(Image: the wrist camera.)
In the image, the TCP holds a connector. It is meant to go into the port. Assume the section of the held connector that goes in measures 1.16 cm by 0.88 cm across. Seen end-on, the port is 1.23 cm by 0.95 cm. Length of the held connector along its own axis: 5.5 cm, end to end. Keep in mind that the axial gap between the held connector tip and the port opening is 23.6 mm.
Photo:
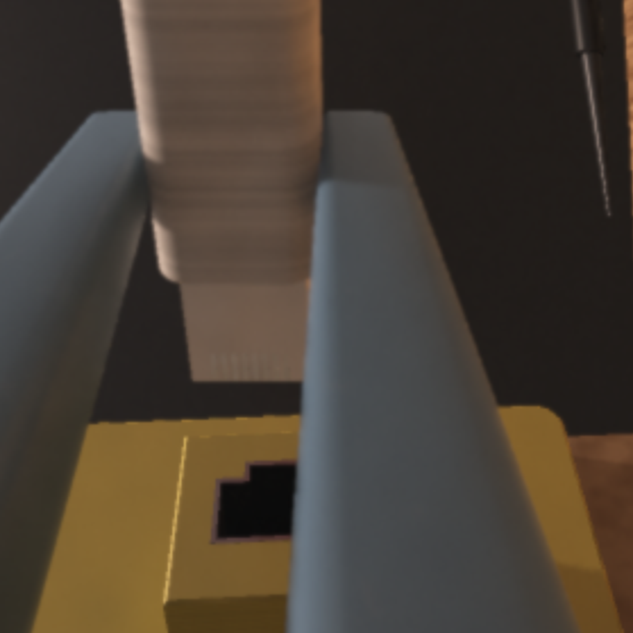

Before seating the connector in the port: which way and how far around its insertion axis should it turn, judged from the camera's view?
counterclockwise 3°
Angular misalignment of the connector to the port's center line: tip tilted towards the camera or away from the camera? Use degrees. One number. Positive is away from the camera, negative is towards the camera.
0
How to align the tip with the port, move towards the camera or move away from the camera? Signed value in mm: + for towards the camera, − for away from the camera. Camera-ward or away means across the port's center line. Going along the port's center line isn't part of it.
0.4
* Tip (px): (254, 358)
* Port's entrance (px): (272, 507)
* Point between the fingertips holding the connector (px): (242, 130)
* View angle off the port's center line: 36°
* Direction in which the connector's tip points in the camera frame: [0.00, 0.85, 0.53]
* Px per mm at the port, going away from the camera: 7.6
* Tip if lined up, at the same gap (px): (261, 360)
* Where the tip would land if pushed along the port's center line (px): (266, 505)
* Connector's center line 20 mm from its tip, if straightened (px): (242, 200)
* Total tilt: 0°
